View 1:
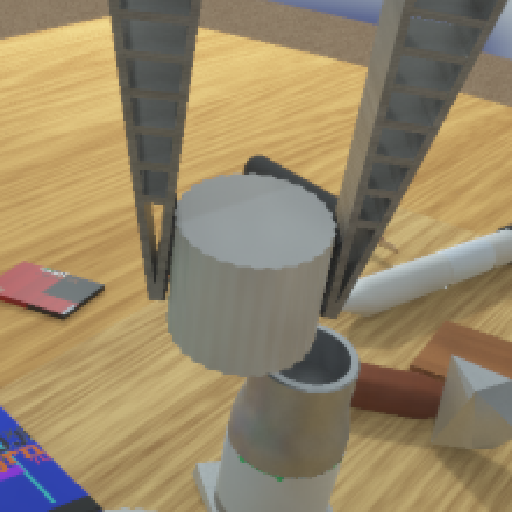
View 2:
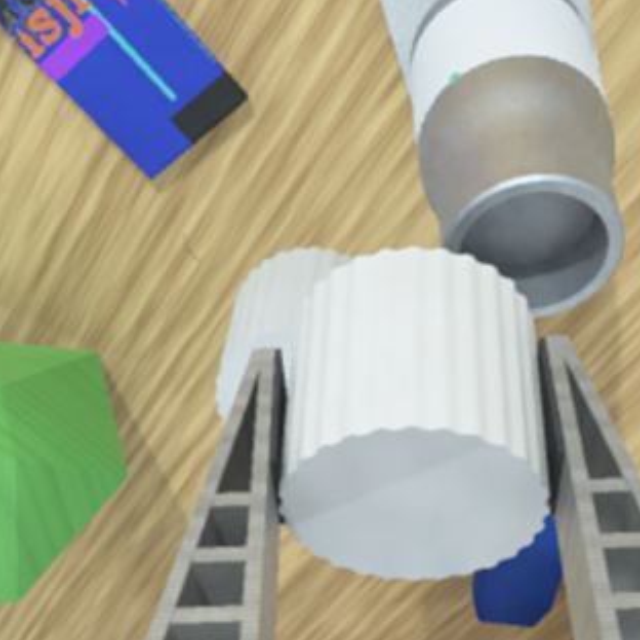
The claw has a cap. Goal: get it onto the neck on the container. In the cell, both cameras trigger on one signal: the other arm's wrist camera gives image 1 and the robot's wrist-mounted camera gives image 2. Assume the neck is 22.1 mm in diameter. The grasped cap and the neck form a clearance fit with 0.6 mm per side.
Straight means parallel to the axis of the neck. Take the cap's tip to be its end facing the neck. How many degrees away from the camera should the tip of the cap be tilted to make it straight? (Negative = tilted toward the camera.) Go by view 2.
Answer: 3°
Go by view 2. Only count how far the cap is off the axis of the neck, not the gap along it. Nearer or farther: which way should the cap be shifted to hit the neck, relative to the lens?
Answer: Nearer
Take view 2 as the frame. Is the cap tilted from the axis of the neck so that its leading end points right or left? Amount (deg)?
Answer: right, 3 degrees
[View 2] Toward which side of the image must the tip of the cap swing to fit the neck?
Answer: Left
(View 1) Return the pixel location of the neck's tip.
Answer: [307, 354]
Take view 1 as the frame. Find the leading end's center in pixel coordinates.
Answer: [241, 324]
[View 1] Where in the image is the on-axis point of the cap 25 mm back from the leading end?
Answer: [255, 218]
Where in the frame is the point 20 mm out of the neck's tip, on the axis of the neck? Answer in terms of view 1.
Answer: [327, 274]
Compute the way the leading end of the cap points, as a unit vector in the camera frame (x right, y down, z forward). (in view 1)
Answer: [-0.09, 0.70, 0.71]
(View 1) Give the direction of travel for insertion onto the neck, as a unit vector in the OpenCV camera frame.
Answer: [-0.13, 0.73, 0.67]
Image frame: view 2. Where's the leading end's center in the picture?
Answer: [413, 337]
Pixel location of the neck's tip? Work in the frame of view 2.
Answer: [533, 253]
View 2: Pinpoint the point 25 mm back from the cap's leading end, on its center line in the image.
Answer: [413, 510]
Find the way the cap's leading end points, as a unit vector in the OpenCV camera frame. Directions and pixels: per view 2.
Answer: [0.04, -0.80, 0.60]
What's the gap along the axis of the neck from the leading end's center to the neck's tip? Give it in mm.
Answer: 9.3 mm
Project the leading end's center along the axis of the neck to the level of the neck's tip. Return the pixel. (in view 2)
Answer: [410, 285]
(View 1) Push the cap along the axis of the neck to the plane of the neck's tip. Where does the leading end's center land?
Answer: [234, 360]
